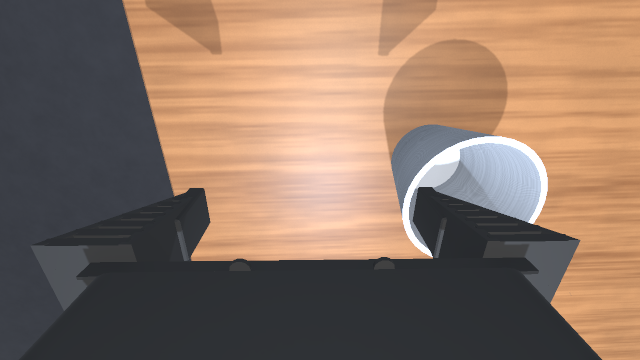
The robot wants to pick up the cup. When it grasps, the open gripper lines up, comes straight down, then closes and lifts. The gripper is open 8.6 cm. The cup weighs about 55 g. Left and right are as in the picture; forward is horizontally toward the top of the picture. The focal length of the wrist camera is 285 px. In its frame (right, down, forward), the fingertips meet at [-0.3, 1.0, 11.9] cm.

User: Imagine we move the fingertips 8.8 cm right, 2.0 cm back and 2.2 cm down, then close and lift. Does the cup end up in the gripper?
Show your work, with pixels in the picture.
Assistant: Open fingertips: [400, 215] and [561, 214]
Their height above the table: 8.2 cm
Way in: clear.
Between the pads: nothing. They close 1.0 cm short of it.
Answer: No

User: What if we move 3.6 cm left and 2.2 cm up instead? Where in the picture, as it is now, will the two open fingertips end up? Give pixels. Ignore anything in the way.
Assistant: [79, 239] and [332, 237]

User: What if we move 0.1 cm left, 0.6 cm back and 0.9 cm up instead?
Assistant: [200, 230] and [416, 228]
